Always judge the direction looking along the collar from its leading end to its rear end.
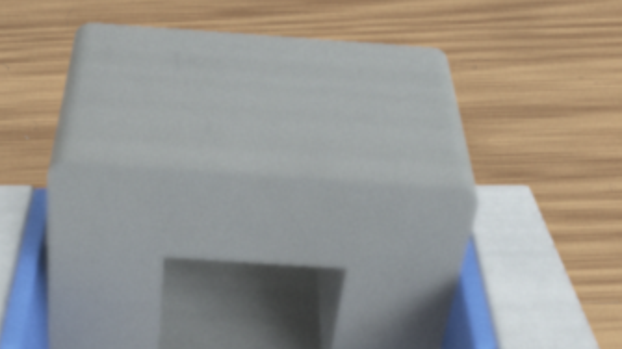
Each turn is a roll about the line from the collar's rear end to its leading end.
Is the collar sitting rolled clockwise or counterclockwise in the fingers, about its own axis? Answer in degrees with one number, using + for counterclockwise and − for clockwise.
5
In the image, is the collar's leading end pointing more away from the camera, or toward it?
away
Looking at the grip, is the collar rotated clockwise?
no
